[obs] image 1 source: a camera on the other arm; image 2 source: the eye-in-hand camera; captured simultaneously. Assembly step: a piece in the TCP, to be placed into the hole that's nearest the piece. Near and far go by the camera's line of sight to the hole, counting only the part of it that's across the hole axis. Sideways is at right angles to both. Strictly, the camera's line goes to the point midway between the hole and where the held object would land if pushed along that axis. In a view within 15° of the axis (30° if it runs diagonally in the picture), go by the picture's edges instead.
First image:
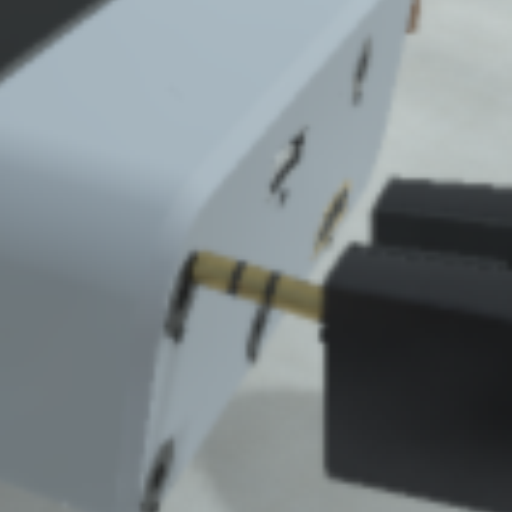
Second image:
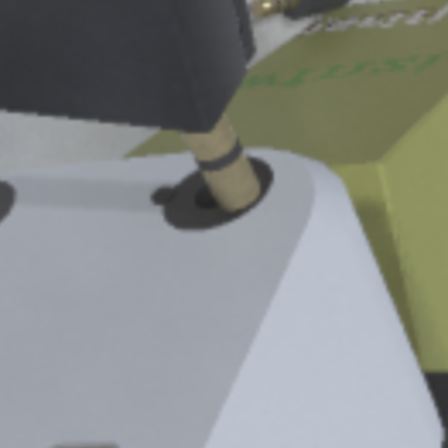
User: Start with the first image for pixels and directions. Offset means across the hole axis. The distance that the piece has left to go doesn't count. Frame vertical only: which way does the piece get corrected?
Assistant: Toward the bottom
